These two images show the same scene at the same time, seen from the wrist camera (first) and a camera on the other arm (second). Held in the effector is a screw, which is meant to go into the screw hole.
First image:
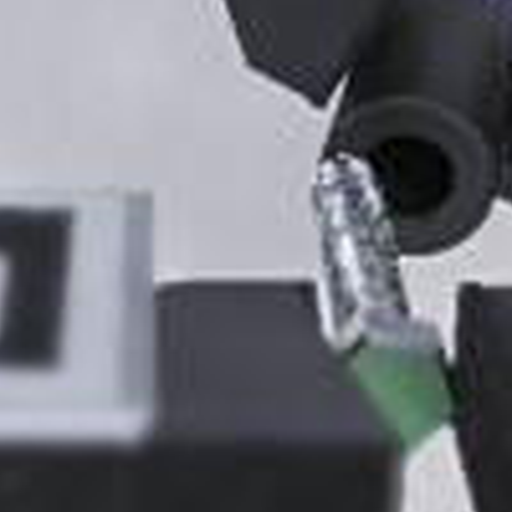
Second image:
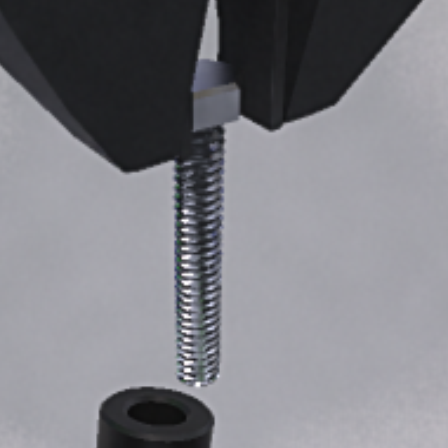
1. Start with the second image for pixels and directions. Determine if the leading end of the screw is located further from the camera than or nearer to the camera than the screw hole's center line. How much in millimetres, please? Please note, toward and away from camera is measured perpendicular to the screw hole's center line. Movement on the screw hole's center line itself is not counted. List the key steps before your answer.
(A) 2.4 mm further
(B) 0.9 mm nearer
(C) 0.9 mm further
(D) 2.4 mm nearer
The second image: tip at (197, 374), screw hole at (157, 410)
The first image: tip at (344, 186), screw hole at (406, 181)
Let g be the gap along the axis, d the offset away from the second image's camera, and s the offset to the right in the second image
s ≈ 3.2 mm
In the second image it looks 3.6 mm out along the axis: 0.9 g + 0.44 d - 0.01 s = 3.6
In the first image it looks 1.2 mm out along the axis: 0.47 g + 0.8 d - 0.38 s = 1.2
Solving: g = 3.6 mm, d = 0.9 mm
=> C
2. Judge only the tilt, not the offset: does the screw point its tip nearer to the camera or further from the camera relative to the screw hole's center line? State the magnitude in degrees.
Further, 13°
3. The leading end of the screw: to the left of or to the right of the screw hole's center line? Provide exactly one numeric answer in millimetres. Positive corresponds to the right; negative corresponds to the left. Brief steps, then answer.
Tip at (197, 374), screw hole at (157, 410)
Gap along the axis ≈ 3.6 mm
Pushed straight in, it lands at (193, 409)
Its miss has a component of 35.6 px to the right
Scale that way ≈ 10.97 px/mm
Offset = 35.6 / 10.97 = 3.2 mm
=> +3.2
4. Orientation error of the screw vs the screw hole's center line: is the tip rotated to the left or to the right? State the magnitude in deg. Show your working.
Tip at (197, 374)
20 mm back along its center line: (198, 167)
If it were straight, that would be at (228, 149)
The difference has a component of 27.5 px to the left
At about 12.72 px/mm, that's 27.5 / 12.72 = 2.2 mm
Its back end leans asin(2.2 / 20) = 6° that way, so its tip points to the right
=> Right, 6°
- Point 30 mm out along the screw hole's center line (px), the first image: (329, 467)
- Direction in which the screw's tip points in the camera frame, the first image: [0.00, -0.37, 0.93]
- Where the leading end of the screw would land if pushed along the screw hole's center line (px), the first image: (352, 158)
